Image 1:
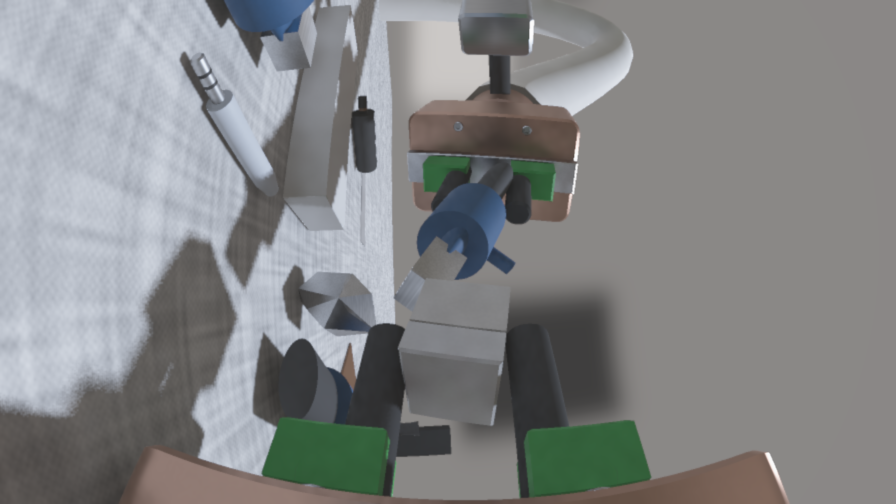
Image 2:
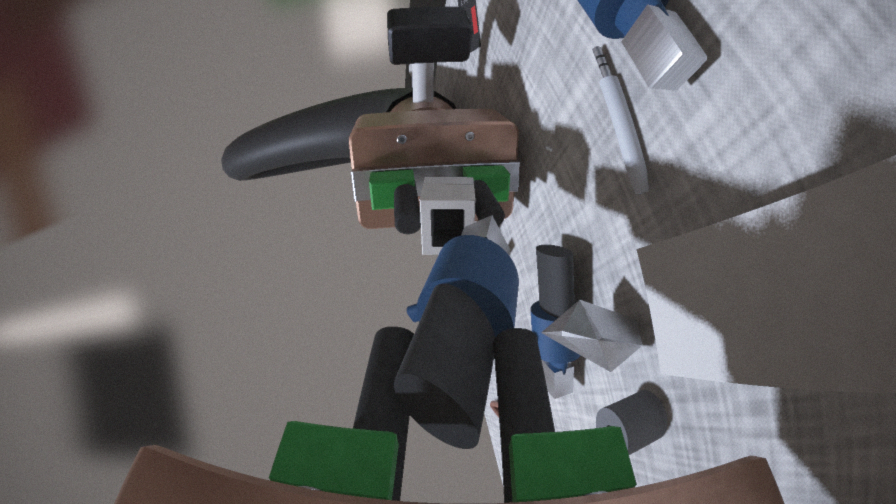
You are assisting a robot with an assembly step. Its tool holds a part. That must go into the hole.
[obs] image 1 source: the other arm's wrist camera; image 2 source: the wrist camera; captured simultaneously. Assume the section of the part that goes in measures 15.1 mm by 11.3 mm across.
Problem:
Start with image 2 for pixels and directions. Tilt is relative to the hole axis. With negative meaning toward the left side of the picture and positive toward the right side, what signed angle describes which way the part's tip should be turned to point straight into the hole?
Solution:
-11°
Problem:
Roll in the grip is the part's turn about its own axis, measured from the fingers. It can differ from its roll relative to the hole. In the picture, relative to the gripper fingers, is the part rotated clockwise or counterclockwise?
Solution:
It's rotated counterclockwise.
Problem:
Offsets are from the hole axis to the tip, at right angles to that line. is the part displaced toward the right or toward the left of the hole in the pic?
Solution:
toward the right
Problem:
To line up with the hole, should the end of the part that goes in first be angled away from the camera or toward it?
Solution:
toward
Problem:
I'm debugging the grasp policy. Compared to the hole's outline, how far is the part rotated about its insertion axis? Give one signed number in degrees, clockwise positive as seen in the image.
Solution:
-30°
